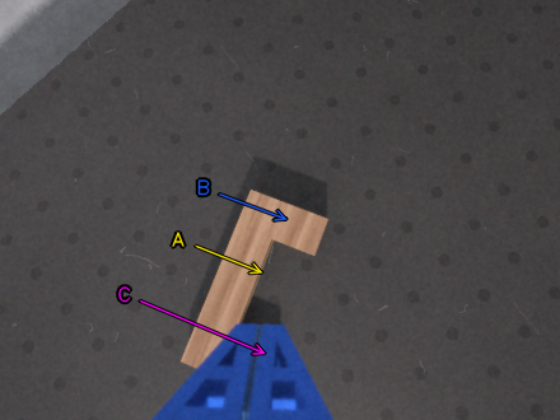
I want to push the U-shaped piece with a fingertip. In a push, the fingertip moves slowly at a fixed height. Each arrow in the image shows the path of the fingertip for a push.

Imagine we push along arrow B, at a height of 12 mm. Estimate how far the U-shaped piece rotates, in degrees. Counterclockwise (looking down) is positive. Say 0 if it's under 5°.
-27
